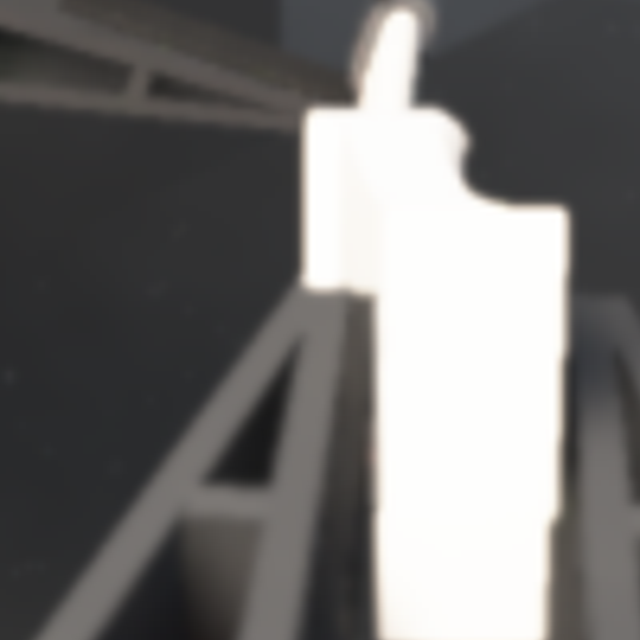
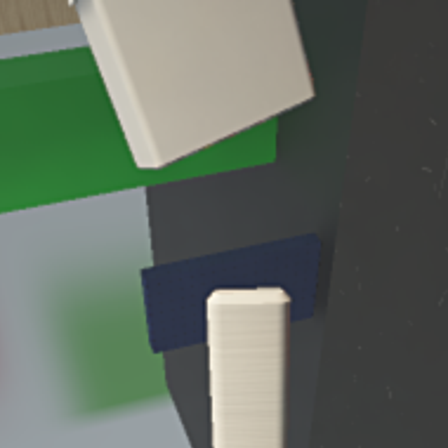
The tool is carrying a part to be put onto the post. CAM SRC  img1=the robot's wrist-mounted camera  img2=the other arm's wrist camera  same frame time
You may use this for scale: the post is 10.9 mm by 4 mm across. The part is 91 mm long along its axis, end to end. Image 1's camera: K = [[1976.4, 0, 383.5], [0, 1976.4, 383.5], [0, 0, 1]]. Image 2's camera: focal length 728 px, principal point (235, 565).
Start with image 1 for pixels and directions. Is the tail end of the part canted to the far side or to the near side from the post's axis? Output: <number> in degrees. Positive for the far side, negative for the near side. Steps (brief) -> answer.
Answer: Leading end at (374, 218)
50 mm back along its center line: (411, 301)
If it were straight, that would be at (334, 508)
The difference has a component of 197.2 px to the near side
At about 12.64 px/mm, that's 197.2 / 12.64 = 15.6 mm
Its tail end leans asin(15.6 / 50) = 18° that way, so its leading end points to the far side
So: -18
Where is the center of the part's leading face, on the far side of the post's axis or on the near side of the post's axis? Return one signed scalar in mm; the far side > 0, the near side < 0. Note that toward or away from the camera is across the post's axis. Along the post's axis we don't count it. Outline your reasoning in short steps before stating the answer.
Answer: Image 1: leading end at (374, 218), post at (375, 170)
Image 2: leading end at (223, 135), post at (248, 291)
Let g be the gap along the axis, d the offset away from image 1's camera, and s the offset to the right in image 1
s ≈ 0.6 mm
In image 1 it looks 4.4 mm out along the axis: 0.39 g + 0.92 d = 4.4
In image 2 it looks 17.0 mm out along the axis: 0.97 g + 0.05 d + 0.25 s = 17.0
Solving: g = 17.5 mm, d = -2.6 mm
So: -2.6
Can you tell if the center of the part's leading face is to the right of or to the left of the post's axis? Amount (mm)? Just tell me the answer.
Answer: Right, 0.6 mm
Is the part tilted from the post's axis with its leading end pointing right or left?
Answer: Left
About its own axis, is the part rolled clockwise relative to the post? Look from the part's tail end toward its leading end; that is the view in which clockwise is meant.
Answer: No
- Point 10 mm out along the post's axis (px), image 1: (369, 210)
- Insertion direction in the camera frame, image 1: [0.05, -0.48, 0.88]
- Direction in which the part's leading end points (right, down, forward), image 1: [-0.05, -0.19, 0.98]
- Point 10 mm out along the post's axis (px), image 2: (247, 206)
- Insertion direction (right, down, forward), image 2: [0.02, 0.81, 0.58]
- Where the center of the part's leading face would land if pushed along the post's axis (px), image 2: (228, 292)
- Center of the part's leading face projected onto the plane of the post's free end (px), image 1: (384, 147)
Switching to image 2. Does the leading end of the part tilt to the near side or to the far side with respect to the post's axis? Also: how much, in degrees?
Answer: 0°
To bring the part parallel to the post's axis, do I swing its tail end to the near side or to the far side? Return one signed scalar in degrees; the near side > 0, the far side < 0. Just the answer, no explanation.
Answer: 0
